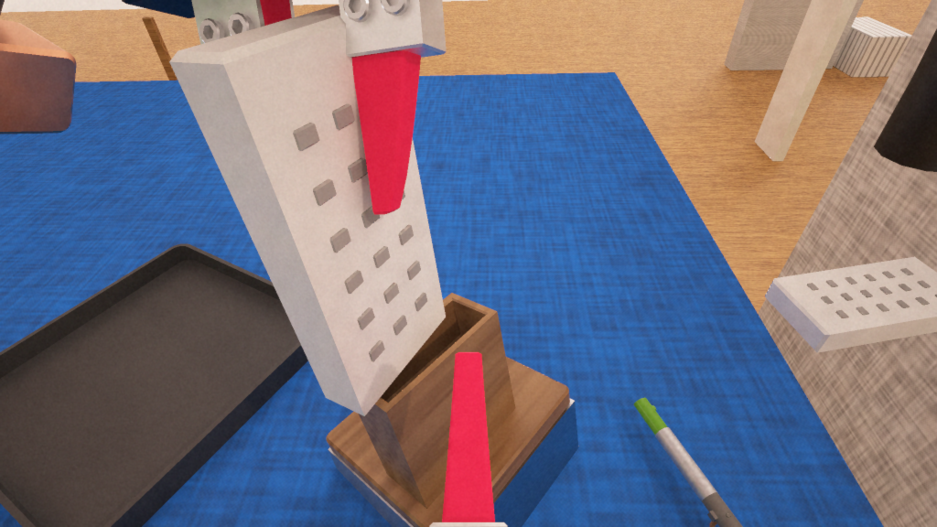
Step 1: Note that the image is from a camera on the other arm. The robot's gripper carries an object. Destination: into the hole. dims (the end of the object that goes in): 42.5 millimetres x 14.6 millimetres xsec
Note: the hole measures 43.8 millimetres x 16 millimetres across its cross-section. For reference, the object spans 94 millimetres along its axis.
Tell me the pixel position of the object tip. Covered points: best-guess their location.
(391, 357)

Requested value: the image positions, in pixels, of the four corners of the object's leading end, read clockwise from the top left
(412, 311), (440, 321), (365, 413), (333, 398)

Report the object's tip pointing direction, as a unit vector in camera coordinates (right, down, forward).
[0.11, 0.79, 0.60]

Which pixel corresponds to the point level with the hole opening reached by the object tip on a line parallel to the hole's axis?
(392, 359)

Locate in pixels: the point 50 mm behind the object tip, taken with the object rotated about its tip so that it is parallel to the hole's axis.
(338, 217)

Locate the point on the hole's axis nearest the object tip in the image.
(422, 342)

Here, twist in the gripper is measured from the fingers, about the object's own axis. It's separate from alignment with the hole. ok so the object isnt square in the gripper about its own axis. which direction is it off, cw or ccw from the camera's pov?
cw

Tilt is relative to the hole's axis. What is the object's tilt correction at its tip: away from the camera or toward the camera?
The tip needs 5° toward the camera.

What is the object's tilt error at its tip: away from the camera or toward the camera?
The tip is off by 5° away from the camera.

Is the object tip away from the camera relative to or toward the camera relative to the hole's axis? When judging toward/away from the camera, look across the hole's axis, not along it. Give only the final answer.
Toward

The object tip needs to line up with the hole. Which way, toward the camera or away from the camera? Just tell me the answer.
Away

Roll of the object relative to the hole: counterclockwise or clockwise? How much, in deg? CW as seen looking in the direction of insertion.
Counterclockwise, 12°

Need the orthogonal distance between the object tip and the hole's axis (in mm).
10.9 mm
